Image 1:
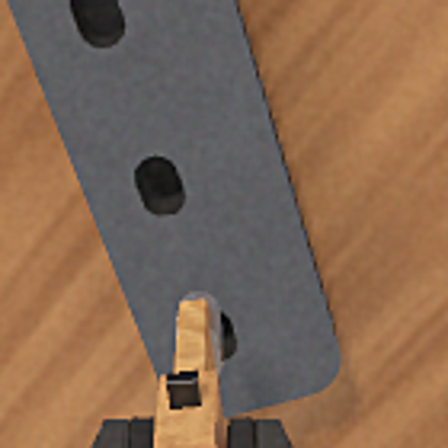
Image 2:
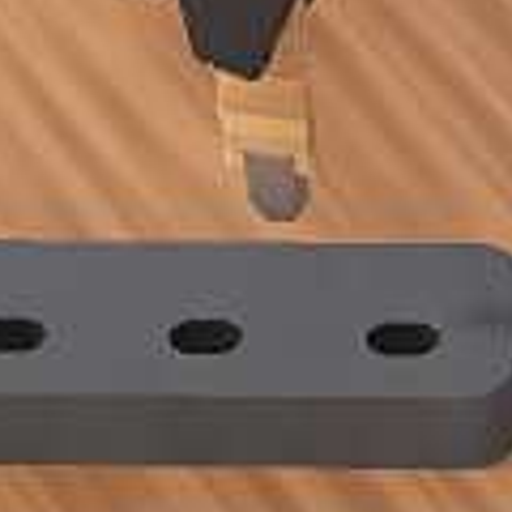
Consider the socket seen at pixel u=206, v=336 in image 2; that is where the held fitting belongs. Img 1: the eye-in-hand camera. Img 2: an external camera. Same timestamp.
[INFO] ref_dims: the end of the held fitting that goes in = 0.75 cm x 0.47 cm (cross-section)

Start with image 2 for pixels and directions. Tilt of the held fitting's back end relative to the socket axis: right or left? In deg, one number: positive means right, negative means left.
0
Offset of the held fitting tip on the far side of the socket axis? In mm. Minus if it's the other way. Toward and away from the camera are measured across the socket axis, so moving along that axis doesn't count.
+0.5
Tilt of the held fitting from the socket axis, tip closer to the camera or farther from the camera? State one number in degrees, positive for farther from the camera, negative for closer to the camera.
+1
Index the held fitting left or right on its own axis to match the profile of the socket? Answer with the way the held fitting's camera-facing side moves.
Right
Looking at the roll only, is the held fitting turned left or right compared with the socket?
Left
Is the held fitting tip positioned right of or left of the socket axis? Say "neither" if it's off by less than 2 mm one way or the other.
Right
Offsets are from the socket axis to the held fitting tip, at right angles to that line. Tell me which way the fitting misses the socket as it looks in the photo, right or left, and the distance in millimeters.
Right, 10.5 millimeters
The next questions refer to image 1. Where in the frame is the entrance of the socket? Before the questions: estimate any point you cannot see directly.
(160, 187)
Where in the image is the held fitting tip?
(201, 308)
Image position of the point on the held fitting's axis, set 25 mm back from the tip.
(195, 424)
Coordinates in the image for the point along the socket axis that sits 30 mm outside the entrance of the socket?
(146, 286)
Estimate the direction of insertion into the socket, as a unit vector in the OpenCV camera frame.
[0.02, -0.46, 0.89]
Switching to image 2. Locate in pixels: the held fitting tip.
(280, 213)
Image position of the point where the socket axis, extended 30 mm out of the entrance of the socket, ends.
(178, 147)
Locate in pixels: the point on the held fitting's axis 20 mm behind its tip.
(263, 85)
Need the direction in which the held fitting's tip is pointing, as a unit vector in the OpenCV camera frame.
[0.03, 0.69, 0.72]
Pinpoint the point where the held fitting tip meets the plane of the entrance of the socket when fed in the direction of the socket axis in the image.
(294, 321)
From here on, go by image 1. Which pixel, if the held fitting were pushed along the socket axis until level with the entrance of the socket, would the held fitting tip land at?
(202, 250)
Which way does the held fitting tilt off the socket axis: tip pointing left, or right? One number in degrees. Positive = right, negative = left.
0
